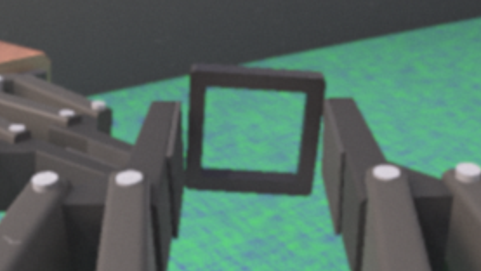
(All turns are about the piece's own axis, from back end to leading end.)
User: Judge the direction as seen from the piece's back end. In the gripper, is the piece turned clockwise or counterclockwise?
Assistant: clockwise

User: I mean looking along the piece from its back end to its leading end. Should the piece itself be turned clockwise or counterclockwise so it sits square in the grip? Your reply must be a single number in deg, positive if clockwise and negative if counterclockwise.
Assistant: -5

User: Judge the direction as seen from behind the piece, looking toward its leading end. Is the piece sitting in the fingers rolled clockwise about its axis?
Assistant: yes

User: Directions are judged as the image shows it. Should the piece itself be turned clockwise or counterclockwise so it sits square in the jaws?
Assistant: counterclockwise
